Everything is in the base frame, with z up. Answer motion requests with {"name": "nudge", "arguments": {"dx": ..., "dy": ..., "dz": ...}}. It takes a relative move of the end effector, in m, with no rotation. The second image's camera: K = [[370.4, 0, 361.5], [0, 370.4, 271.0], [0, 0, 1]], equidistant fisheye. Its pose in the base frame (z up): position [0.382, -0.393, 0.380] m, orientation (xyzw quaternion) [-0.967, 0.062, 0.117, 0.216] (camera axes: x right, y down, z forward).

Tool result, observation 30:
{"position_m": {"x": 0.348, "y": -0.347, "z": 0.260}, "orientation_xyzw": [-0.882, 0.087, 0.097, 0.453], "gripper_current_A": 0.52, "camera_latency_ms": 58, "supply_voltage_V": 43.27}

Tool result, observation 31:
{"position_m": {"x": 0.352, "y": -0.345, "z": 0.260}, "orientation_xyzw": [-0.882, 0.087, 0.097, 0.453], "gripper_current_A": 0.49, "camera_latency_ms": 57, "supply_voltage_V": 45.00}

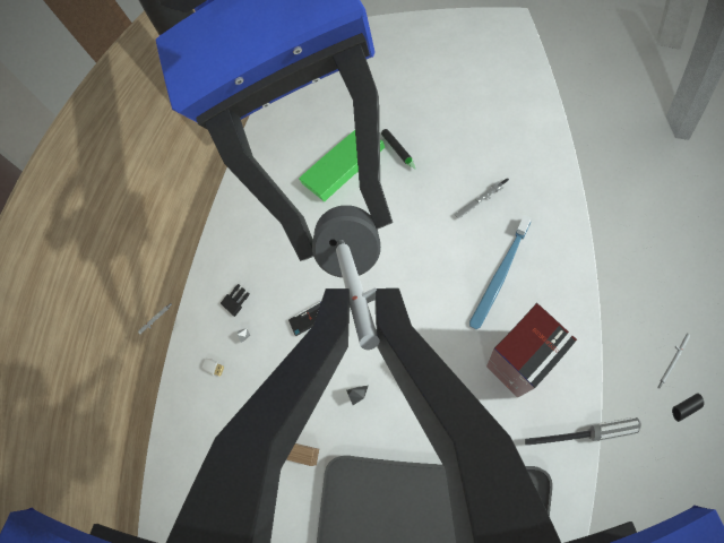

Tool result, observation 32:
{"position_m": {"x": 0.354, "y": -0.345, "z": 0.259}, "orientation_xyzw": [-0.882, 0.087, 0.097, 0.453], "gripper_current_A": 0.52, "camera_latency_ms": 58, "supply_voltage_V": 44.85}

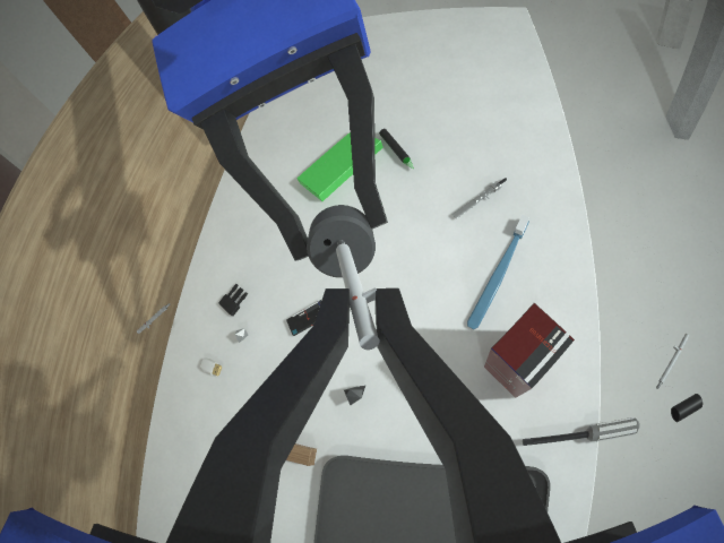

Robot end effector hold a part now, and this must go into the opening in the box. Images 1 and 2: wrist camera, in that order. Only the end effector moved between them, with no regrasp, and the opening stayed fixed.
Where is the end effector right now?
{"x": 0.354, "y": -0.345, "z": 0.259}
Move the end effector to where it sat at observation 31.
{"name": "nudge", "arguments": {"dx": -0.002, "dy": 0.000, "dz": 0.001}}
